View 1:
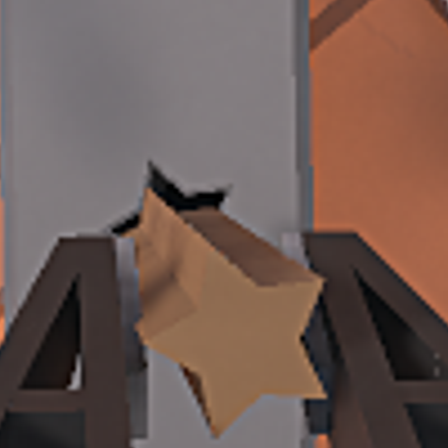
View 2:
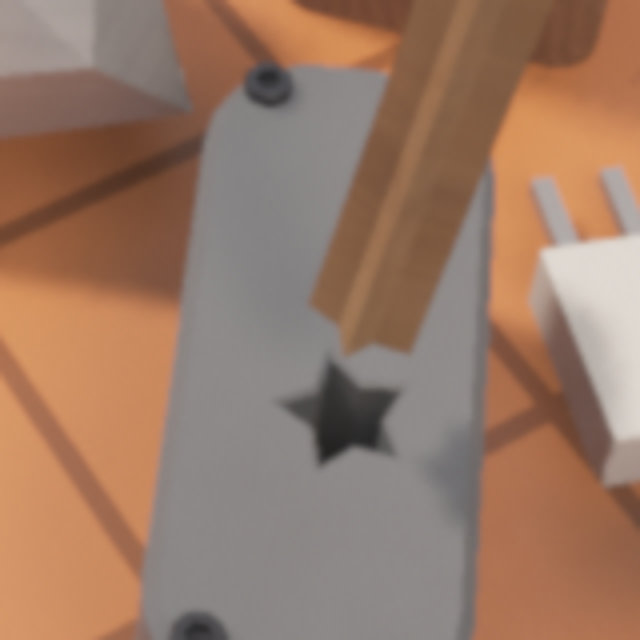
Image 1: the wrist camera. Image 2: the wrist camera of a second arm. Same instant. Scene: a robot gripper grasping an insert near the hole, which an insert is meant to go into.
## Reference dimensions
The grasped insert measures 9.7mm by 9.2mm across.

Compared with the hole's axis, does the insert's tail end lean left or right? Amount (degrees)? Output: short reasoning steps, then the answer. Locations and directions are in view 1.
Leading end at [166, 244]
50 mm back along its center line: [207, 295]
If it were straight, that would be at [124, 301]
The difference has a component of 83.5 px right
At about 16.06 px/mm, that's 83.5 / 16.06 = 5.2 mm
Its tail end leans asin(5.2 / 50) = 6° that way, so its leading end points left
Answer: right, 6°
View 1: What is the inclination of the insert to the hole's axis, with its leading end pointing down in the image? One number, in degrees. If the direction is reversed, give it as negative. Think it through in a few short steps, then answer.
Leading end at [166, 244]
50 mm back along its center line: [207, 295]
If it were straight, that would be at [124, 301]
The difference has a component of 6.4 px up in the image
At about 16.1 px/mm, that's 6.4 / 16.1 = 0.4 mm
Its tail end leans asin(0.4 / 50) = 0° that way
Answer: 0
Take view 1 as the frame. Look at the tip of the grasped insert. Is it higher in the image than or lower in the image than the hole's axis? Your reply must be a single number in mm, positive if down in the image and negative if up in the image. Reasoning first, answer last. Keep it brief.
Leading end at [166, 244], hole at [175, 229]
Gap along the axis ≈ 15.0 mm
Pushed straight in, it lands at [175, 232]
Its miss has a component of 2.5 px down in the image
Scale that way ≈ 10.95 px/mm
Offset = 2.5 / 10.95 = 0.2 mm
Answer: 0.2
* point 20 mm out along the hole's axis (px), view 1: [163, 245]
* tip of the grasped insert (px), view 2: [365, 316]
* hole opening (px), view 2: [346, 411]
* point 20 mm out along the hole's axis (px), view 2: [371, 280]
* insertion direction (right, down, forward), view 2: [-0.04, 0.74, 0.68]
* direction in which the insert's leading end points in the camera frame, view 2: [-0.14, 0.72, 0.68]
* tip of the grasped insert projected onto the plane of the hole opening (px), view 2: [346, 414]
